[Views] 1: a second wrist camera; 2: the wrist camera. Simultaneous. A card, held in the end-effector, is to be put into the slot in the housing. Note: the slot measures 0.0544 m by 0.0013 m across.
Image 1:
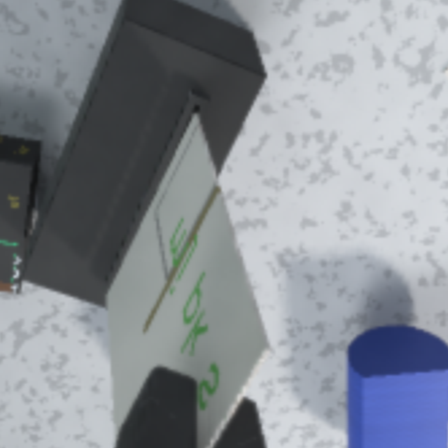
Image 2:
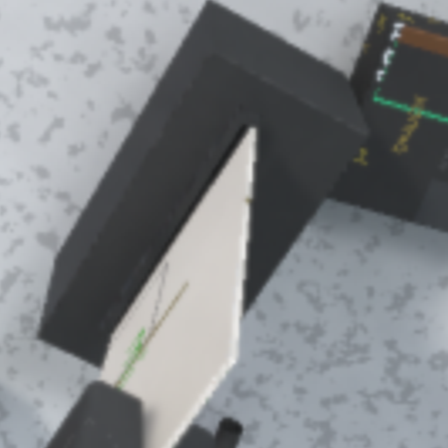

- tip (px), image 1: (149, 209)
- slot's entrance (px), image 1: (154, 202)
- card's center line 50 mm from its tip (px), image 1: (169, 337)
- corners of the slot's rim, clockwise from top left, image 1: (193, 107), (199, 109), (118, 287), (113, 285)
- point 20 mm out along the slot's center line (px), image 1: (153, 242)
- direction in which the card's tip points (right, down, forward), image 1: [-0.13, -0.49, 0.86]
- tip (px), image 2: (181, 236)
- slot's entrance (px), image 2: (175, 235)
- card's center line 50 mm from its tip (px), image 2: (152, 366)
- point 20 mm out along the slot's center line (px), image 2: (174, 284)
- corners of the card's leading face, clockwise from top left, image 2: (248, 132), (252, 134), (120, 331), (116, 329)
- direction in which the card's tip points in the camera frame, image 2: [0.12, -0.36, 0.92]
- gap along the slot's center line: 2 mm
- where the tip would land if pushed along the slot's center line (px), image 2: (181, 231)
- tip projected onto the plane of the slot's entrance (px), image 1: (149, 205)
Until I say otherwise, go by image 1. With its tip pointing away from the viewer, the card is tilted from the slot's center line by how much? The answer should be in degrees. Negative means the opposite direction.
-2.3
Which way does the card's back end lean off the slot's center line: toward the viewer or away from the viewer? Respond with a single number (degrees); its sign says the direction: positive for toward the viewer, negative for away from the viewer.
-2.3
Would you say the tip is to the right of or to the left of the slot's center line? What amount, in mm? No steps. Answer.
left, 1 mm
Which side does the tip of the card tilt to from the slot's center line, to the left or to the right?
left
